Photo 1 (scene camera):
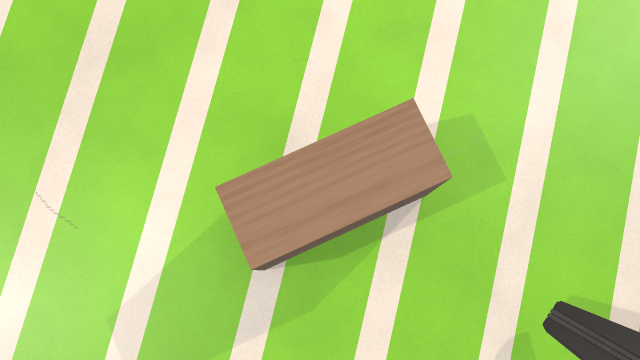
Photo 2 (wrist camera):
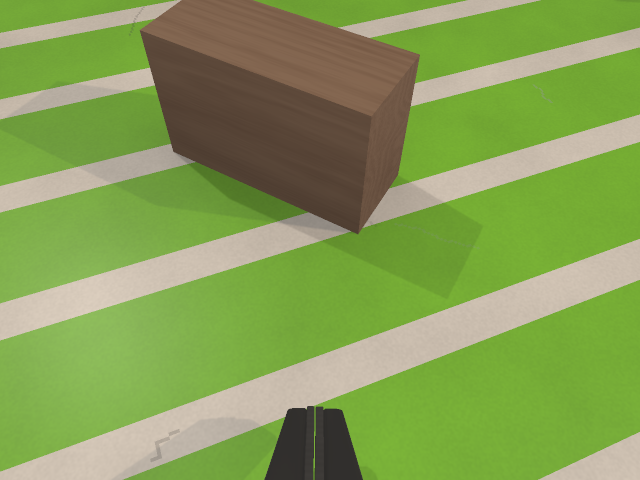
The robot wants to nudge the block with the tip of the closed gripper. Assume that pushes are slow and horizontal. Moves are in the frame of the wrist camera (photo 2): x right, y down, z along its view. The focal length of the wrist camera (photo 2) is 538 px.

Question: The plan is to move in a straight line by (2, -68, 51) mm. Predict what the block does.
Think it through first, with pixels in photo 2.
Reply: The push goes from (314, 419) to (325, 118).
In photo 2, it goes mostly up.
The center of mass is at (281, 109). Projected to the push's height, it's at (282, 135).
The push's line passes right of the center of mass.
Pushing up, right of the center of mass, turns it counterclockwise.
Answer: It slides, and turns counterclockwise by about 40° (seen from above).

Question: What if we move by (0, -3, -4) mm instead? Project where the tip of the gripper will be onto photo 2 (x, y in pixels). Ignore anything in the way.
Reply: (315, 412)
